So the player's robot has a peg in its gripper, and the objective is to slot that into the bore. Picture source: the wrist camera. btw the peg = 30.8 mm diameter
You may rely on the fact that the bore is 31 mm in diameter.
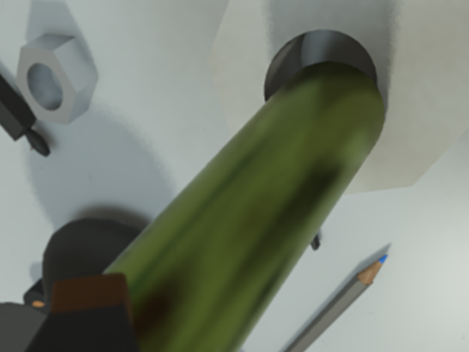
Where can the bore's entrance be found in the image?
(317, 92)
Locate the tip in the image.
(325, 119)
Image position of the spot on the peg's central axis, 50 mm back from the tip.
(247, 217)
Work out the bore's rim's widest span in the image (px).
119 px
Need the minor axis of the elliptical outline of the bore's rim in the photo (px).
111 px
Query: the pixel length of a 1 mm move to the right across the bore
3.6
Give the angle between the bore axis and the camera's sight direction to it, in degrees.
28°
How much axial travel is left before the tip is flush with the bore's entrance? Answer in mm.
2 mm
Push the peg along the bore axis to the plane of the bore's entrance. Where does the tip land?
(327, 117)
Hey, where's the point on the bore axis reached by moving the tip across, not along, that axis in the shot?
(315, 94)
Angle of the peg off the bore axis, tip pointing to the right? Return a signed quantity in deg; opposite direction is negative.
0
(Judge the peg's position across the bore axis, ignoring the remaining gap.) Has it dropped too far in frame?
Yes
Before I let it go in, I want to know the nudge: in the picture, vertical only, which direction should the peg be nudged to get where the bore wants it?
Up
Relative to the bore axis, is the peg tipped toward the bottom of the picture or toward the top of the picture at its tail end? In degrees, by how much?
down, 1°
